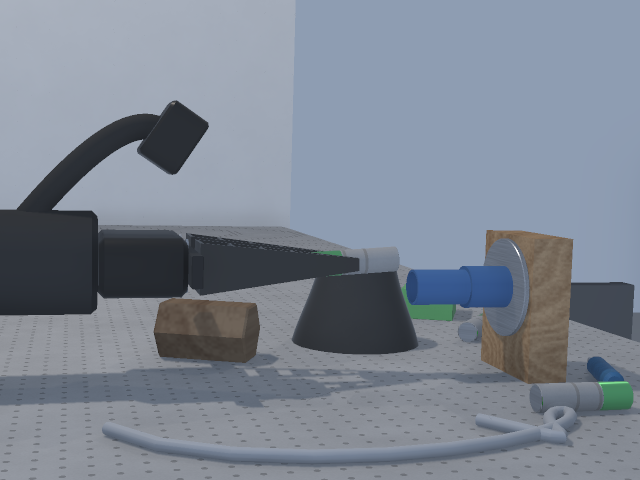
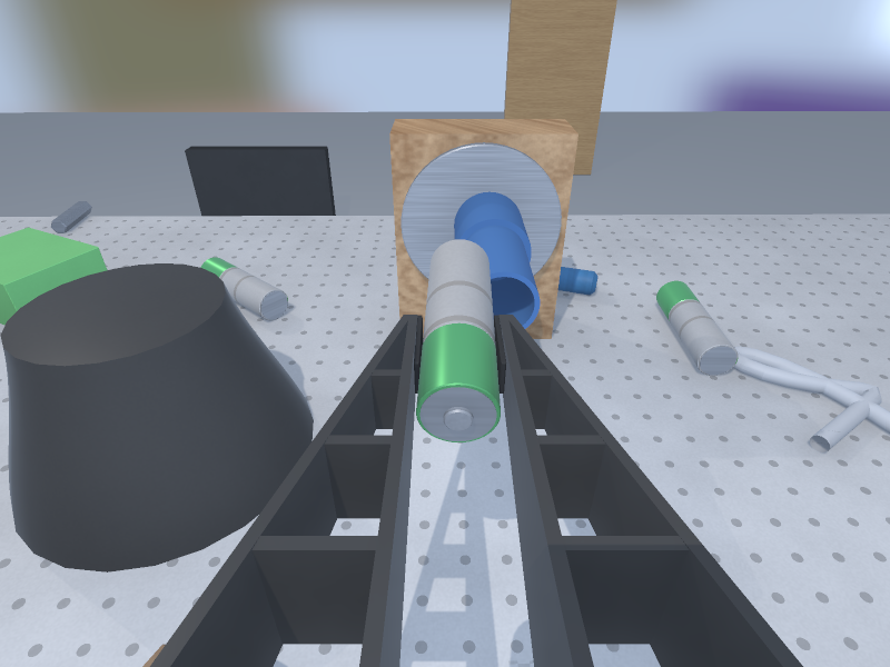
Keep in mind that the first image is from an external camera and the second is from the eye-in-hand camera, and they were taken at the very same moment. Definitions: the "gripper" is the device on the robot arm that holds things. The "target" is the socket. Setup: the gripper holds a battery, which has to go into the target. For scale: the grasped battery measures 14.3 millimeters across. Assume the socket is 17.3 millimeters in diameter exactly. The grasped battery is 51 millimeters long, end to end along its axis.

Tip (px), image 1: (396, 258)
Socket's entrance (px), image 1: (412, 287)
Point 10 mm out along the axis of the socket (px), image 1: (395, 287)
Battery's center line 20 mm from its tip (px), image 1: (362, 261)
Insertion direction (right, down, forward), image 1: [0.97, 0.01, 0.26]
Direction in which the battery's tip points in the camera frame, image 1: [0.97, -0.06, 0.22]
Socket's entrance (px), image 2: (502, 305)
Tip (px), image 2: (459, 265)
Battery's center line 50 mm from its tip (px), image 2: (458, 415)
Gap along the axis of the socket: 6.2 mm
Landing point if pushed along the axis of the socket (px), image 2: (459, 254)
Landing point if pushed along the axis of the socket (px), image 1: (406, 258)
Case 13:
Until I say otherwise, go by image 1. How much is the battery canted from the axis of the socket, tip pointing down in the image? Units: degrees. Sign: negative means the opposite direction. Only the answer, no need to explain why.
-4.0
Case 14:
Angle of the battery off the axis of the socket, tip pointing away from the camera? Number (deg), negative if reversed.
-2.0
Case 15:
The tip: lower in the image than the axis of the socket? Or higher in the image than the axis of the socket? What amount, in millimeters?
Higher, 16.3 mm
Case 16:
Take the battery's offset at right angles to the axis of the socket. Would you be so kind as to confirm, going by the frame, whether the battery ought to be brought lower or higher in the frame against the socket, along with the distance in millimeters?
Lower, 16.3 mm
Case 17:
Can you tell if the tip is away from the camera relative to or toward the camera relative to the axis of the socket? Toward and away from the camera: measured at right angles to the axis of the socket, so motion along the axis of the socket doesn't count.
Away
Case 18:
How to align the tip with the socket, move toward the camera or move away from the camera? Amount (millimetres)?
Toward, 9.8 mm
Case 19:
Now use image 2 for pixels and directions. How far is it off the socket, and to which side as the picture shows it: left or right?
9.4 mm to the left
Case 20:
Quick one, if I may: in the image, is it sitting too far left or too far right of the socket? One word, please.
left
